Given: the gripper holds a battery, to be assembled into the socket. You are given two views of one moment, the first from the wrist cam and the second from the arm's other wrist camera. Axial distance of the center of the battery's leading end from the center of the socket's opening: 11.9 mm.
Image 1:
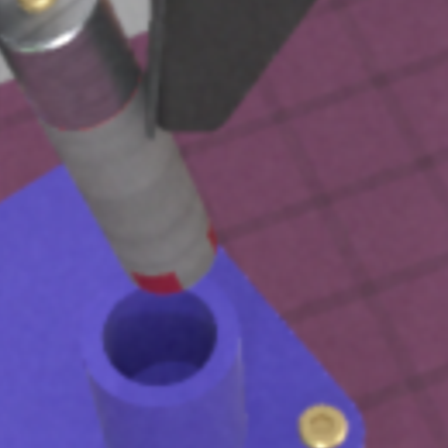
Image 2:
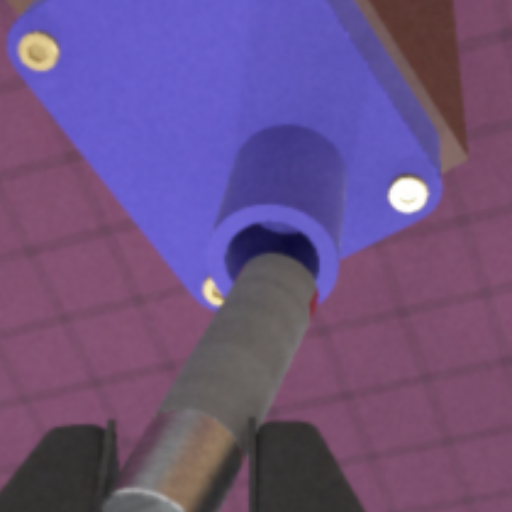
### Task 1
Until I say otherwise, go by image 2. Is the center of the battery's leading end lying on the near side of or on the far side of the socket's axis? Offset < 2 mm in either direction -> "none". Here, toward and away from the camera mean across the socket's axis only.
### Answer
near side
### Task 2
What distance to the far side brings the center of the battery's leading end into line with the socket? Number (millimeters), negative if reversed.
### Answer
3.8
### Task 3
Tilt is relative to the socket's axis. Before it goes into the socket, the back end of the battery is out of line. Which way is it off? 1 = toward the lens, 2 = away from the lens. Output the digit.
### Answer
2
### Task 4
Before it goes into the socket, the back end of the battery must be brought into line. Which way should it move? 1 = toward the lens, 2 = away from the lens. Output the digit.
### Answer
1
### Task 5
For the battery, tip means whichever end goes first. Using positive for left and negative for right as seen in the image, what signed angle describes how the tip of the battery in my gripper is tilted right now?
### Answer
-10°
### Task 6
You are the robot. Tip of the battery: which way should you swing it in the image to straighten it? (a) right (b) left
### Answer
b
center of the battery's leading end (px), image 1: (170, 252)
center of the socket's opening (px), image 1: (159, 334)
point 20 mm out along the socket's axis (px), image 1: (144, 243)
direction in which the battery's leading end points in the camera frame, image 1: [0.30, 0.42, 0.85]
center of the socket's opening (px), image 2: (272, 262)
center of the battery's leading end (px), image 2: (279, 288)
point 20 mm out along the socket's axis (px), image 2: (254, 348)
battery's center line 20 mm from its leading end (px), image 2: (228, 383)
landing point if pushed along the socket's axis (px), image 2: (287, 241)
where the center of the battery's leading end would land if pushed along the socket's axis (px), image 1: (177, 306)
